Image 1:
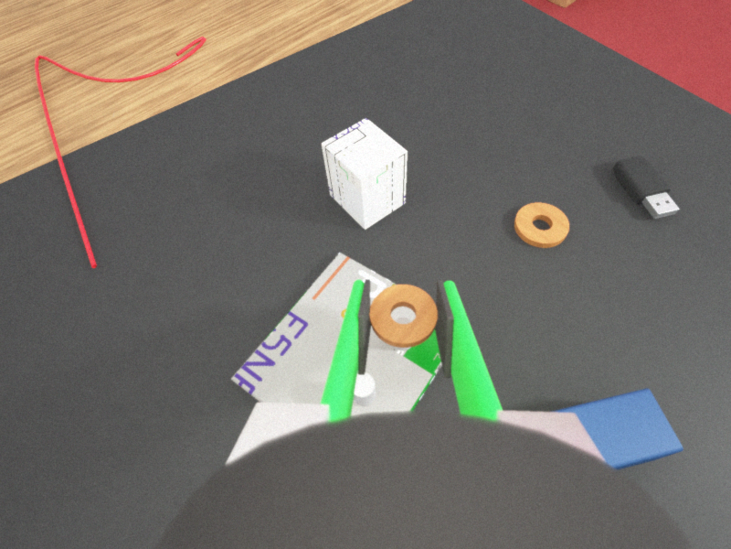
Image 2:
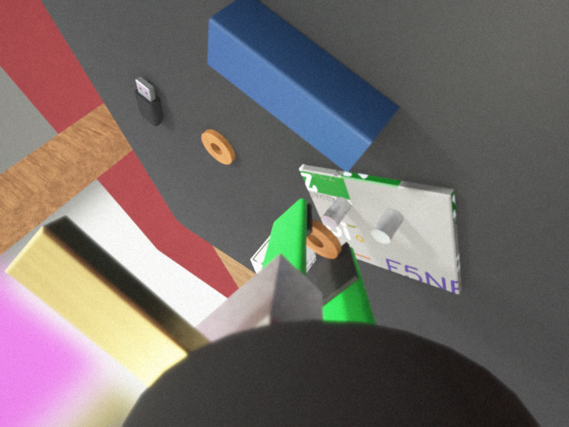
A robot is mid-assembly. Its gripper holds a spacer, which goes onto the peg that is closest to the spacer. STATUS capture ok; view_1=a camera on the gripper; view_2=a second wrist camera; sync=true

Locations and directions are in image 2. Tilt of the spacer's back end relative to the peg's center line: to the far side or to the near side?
far side

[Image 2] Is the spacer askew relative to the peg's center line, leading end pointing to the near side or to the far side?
near side

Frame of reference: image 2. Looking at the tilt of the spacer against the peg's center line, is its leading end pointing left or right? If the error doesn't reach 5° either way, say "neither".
neither

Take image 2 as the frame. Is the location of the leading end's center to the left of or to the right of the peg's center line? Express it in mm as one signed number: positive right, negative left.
0.1
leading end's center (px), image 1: [403, 317]
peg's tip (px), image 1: [402, 327]
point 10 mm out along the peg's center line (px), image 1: [403, 317]
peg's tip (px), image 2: [329, 222]
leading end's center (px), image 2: [319, 235]
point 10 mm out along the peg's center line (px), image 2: [318, 235]
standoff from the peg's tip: 9.4 mm
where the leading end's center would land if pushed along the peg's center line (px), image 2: [329, 222]
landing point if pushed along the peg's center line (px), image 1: [402, 327]

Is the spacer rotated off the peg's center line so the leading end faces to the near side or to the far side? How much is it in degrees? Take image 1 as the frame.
near side, 3°

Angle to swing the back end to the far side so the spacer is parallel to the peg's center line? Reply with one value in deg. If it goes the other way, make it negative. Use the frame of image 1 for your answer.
-3
